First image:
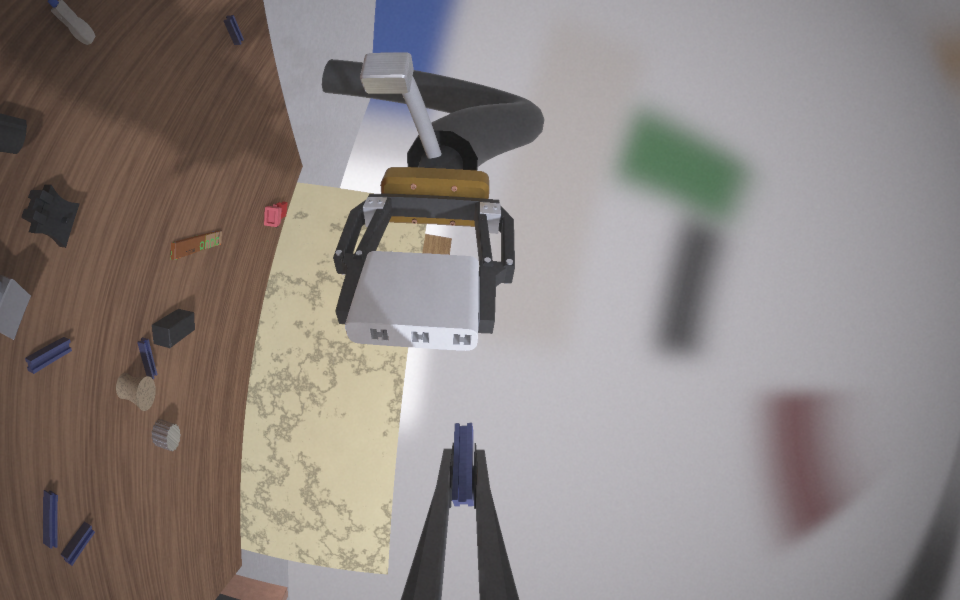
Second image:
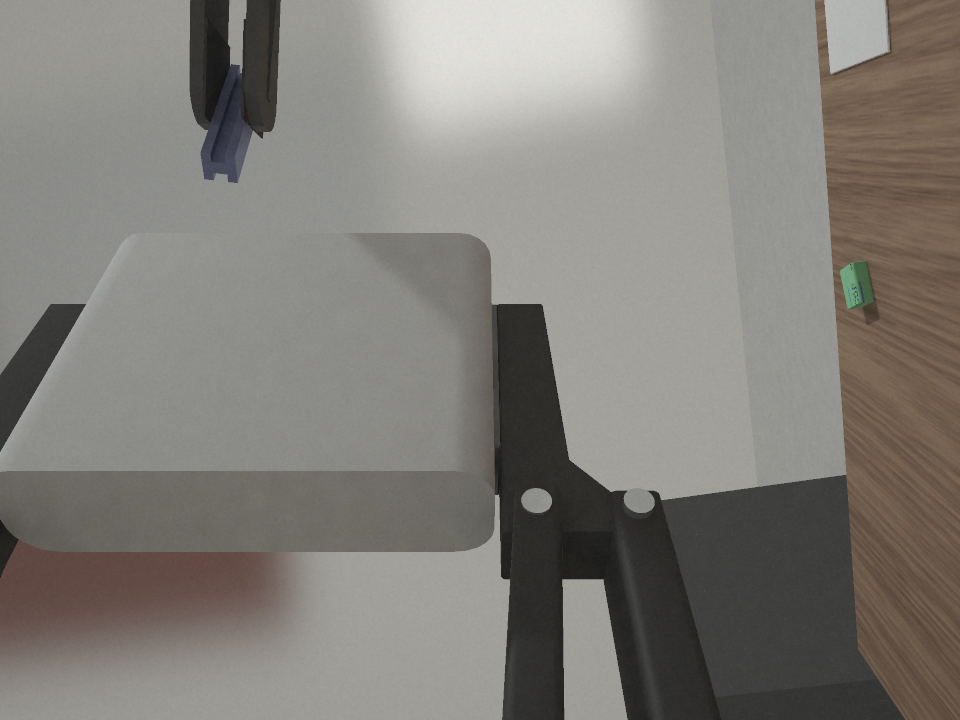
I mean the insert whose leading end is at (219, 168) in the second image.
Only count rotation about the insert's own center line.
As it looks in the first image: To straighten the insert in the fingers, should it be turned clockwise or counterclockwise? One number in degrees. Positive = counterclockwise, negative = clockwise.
-7

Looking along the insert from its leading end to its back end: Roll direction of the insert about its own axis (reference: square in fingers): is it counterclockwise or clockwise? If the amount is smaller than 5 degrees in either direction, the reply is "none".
Clockwise

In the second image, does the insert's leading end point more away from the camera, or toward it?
Toward

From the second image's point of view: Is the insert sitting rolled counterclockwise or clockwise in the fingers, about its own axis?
Clockwise
